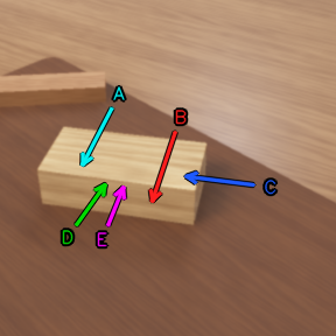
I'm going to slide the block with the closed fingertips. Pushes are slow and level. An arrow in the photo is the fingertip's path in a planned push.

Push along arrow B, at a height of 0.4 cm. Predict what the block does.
It slides, and turns clockwise by about 45° (seen from above).
